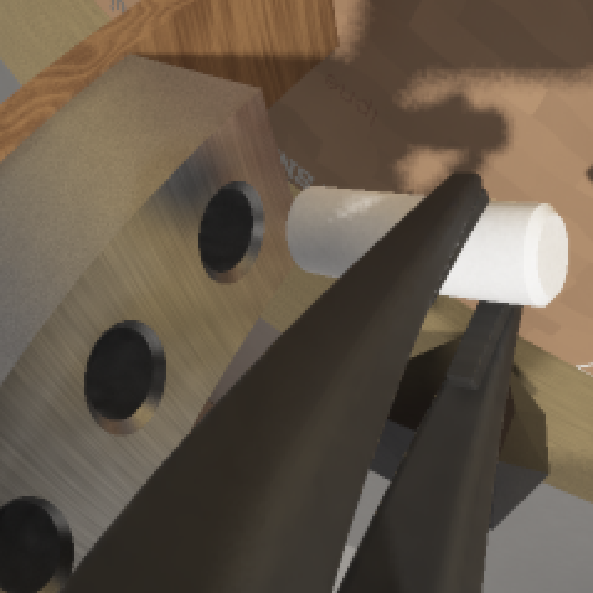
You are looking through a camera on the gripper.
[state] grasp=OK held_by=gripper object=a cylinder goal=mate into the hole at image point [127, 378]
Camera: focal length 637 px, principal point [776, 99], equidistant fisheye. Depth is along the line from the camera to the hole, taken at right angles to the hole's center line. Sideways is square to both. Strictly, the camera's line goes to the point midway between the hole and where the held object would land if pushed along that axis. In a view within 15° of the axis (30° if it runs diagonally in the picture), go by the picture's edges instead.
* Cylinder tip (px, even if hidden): [309, 228]
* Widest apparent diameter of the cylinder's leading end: 69 px
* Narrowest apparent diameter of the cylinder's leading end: 44 px
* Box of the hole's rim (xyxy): [92, 330, 159, 425]
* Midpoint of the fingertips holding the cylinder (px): [492, 237]
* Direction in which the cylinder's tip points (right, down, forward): [-1.00, 0.00, 0.04]
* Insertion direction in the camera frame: [-0.98, -0.17, -0.08]
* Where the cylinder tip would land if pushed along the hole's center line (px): [253, 209]
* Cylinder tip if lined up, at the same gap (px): [185, 414]
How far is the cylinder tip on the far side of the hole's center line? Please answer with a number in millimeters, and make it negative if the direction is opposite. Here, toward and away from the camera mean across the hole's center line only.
18.1
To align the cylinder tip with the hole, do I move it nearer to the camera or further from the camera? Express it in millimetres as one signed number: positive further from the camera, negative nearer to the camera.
-18.1
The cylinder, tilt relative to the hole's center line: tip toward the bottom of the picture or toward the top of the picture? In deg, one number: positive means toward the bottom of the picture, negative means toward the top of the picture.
5
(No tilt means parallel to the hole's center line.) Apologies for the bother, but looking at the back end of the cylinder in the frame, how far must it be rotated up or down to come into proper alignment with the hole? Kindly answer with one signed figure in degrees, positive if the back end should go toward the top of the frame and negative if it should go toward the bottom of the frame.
-5°
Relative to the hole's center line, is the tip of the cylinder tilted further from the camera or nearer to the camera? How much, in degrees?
Further, 11°
